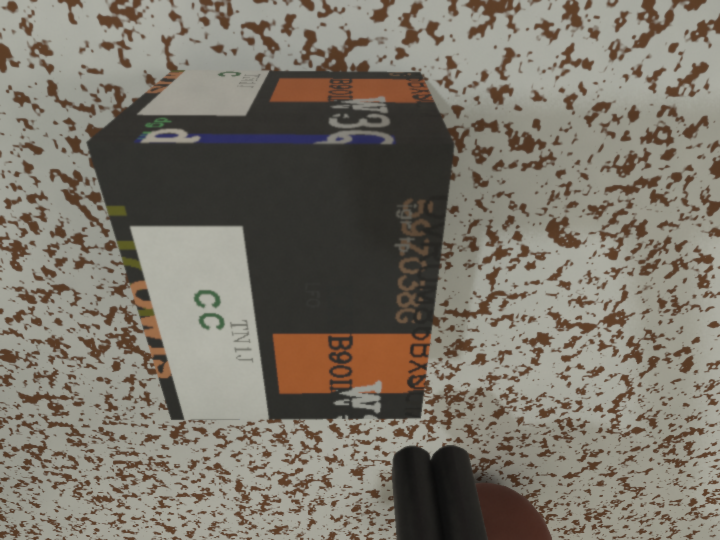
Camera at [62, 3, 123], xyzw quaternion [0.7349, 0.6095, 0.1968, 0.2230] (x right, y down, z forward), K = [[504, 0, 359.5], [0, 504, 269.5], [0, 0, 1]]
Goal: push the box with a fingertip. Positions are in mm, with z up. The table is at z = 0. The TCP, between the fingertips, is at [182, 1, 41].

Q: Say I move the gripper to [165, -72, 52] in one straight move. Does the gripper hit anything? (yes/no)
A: no

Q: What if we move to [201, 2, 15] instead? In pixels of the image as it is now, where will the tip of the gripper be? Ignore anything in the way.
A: [426, 424]

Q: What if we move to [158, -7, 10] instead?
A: [378, 321]
